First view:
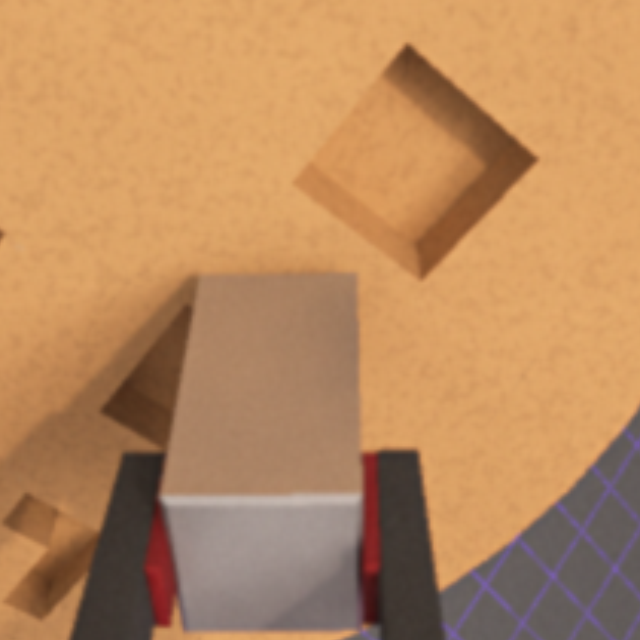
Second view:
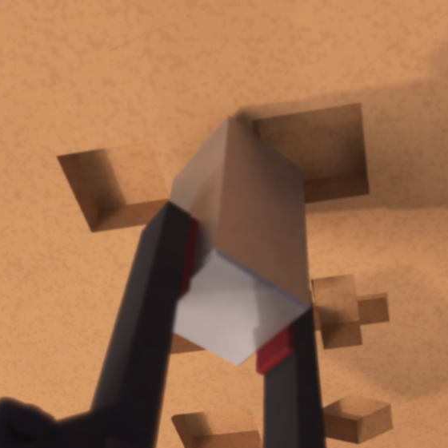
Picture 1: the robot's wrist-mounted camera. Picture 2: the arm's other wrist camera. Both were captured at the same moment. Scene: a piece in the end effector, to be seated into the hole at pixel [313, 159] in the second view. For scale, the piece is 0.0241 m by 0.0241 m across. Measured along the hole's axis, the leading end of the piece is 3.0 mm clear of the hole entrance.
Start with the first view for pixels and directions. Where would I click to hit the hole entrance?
x=209, y=402
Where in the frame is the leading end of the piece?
x=283, y=338
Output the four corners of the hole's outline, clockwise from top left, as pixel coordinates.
x=186, y=303, x=321, y=392, x=228, y=488, x=98, y=411
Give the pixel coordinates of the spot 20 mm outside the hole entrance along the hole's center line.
x=197, y=477
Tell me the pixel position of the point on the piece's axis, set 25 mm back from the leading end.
x=276, y=435
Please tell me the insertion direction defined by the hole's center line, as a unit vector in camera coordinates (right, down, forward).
[0.00, -0.69, 0.72]
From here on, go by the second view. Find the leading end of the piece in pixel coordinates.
x=237, y=173
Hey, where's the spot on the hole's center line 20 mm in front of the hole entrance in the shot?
x=316, y=203
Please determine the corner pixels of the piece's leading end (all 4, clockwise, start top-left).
x=229, y=117, x=298, y=168, x=244, y=222, x=177, y=177
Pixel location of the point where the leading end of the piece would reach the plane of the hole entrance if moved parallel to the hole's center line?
x=238, y=166
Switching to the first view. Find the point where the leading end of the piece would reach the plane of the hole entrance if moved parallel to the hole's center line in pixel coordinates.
x=283, y=328
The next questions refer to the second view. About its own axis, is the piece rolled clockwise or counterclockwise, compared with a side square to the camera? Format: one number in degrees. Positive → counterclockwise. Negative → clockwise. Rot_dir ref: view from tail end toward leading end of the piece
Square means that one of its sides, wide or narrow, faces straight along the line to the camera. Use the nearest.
-34
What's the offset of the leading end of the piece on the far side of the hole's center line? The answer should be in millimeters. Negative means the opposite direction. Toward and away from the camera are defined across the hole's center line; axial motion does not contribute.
2.3
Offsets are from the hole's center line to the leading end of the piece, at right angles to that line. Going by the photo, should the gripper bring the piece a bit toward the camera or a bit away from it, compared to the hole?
A bit toward the camera, 2.3 mm.
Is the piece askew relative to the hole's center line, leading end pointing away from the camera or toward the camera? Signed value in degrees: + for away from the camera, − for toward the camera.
0
